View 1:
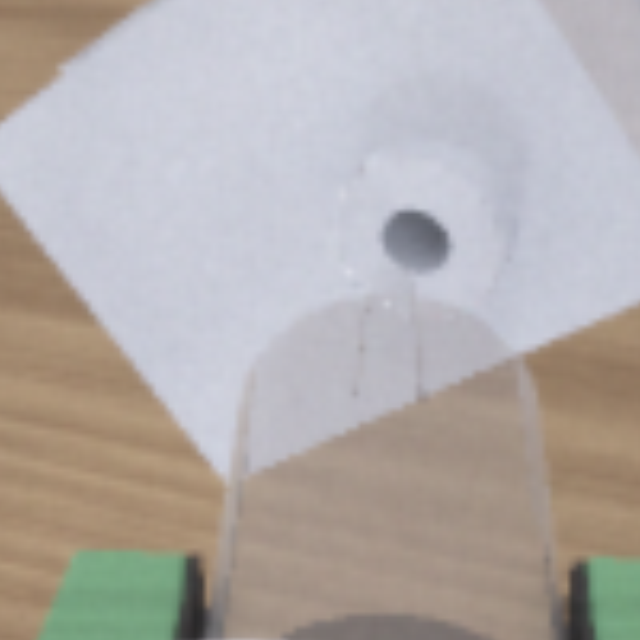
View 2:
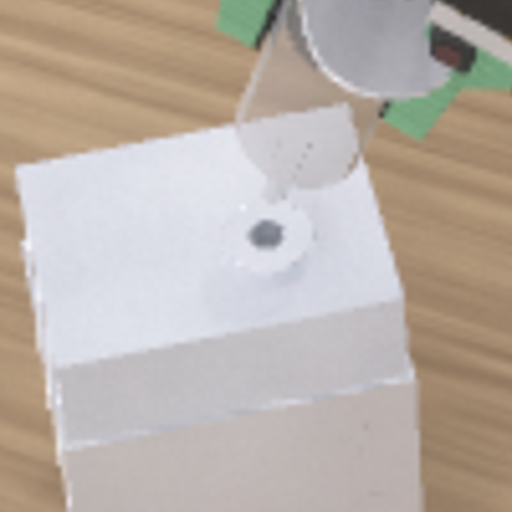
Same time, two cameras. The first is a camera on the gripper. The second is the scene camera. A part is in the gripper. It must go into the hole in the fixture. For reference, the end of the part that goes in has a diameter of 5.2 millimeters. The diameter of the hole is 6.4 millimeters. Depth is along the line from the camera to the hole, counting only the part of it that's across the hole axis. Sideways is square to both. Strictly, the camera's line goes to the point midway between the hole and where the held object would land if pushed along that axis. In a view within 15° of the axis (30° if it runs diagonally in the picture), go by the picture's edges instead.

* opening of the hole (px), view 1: (415, 241)
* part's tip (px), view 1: (391, 286)
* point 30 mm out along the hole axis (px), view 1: (286, 423)
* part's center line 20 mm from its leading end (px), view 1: (388, 426)
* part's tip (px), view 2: (272, 193)
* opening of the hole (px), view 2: (266, 234)
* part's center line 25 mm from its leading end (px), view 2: (307, 115)
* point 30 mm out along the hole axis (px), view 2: (256, 118)
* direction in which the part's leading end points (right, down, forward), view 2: [-0.26, 0.57, 0.78]
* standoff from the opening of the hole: 10.2 mm
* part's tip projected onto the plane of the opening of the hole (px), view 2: (275, 232)
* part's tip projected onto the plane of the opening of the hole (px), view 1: (429, 233)

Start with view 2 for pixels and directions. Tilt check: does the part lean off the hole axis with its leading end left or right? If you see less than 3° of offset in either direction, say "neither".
left

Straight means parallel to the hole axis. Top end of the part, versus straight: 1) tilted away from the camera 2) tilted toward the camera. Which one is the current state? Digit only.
2

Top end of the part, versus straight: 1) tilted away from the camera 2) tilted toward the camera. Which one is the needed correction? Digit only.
1
